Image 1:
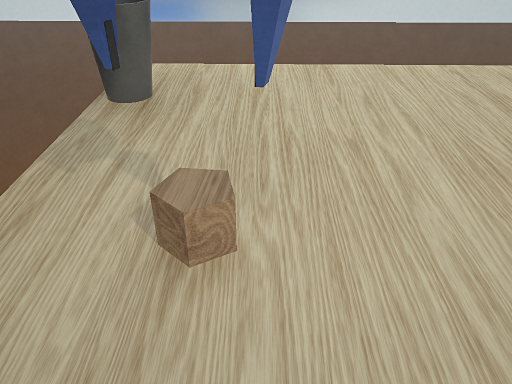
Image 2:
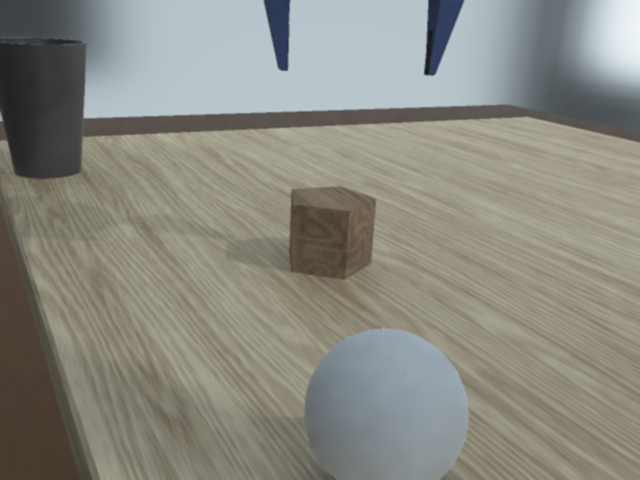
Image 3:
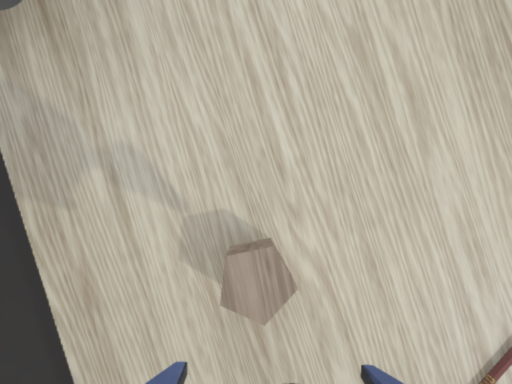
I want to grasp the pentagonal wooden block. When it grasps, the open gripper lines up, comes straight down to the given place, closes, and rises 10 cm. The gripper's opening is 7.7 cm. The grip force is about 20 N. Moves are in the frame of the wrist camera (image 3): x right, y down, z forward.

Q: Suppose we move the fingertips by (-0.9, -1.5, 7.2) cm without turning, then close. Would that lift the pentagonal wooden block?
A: No
